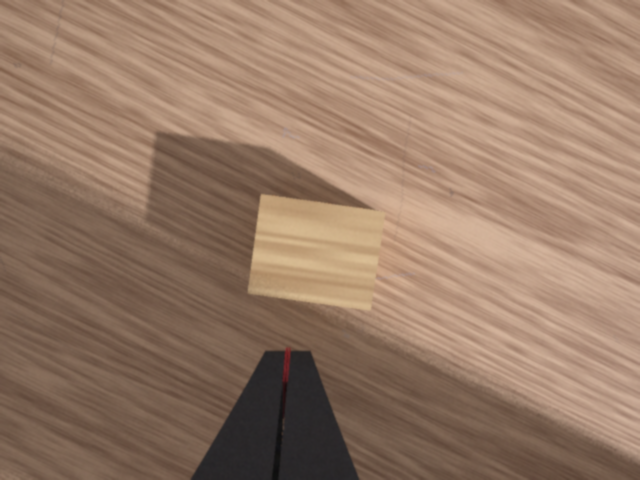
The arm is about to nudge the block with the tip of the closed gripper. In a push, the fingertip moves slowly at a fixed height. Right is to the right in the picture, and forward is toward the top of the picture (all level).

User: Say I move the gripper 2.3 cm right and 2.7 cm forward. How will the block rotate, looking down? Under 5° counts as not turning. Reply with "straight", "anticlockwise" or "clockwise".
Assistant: anticlockwise
